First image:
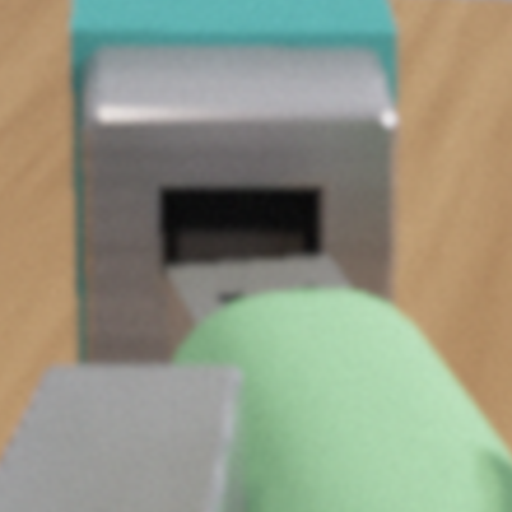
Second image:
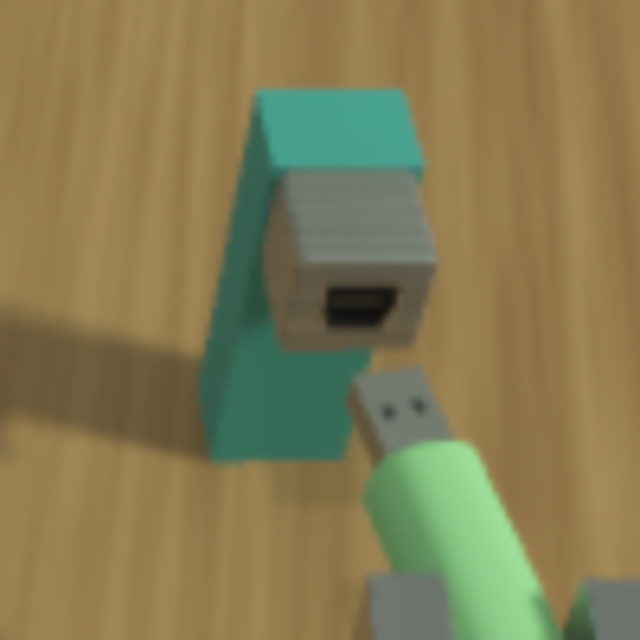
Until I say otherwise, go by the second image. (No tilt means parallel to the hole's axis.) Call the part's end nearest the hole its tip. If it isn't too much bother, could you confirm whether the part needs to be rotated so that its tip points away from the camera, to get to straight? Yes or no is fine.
Yes

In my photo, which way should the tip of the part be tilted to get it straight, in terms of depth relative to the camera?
Away from the camera

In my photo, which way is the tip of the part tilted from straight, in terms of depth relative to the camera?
Toward the camera

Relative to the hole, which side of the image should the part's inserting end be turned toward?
Right

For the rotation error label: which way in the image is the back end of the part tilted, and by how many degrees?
Right, 8.4°

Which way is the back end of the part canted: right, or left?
It's canted right.
